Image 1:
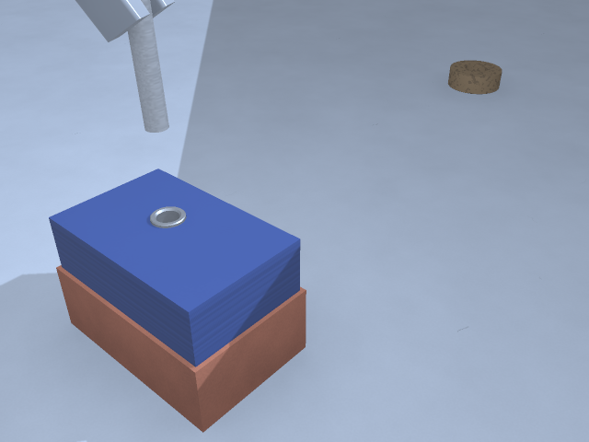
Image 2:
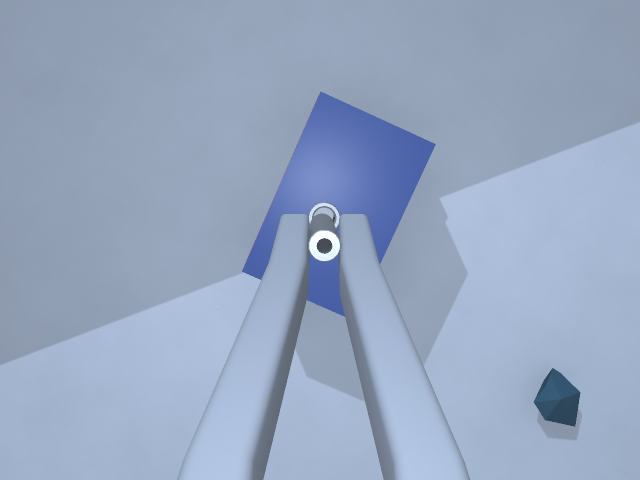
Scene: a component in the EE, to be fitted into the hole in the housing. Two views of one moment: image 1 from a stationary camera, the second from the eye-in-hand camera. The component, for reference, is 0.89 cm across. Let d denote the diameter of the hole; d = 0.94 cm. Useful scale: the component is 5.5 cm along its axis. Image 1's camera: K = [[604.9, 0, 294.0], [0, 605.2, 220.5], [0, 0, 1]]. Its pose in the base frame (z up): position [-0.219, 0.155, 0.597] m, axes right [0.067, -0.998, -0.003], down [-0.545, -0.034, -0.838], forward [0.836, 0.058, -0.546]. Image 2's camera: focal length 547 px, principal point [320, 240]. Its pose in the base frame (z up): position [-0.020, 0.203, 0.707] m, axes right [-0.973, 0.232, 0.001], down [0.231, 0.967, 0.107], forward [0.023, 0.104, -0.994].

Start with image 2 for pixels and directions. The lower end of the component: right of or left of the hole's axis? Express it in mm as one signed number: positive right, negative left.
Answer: -1.2
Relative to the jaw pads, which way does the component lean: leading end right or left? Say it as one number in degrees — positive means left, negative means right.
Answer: +1
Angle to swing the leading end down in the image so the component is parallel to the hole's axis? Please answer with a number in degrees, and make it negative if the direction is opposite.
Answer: +1
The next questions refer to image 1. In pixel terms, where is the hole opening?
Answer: [167, 215]
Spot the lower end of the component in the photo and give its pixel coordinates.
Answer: [157, 127]
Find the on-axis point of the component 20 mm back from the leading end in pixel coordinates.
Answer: [148, 75]
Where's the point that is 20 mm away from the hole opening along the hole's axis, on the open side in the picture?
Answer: [161, 171]
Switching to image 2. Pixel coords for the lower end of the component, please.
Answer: [322, 225]
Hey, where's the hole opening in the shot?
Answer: [324, 218]
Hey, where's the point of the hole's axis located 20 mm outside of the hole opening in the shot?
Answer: [324, 221]
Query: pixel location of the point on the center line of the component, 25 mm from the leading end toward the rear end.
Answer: [322, 233]
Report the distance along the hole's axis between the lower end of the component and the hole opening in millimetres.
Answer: 37.6 mm
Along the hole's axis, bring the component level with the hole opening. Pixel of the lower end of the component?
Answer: [321, 218]
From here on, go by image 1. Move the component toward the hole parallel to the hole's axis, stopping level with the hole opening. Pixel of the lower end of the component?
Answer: [168, 213]
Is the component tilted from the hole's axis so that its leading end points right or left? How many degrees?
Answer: 1° right
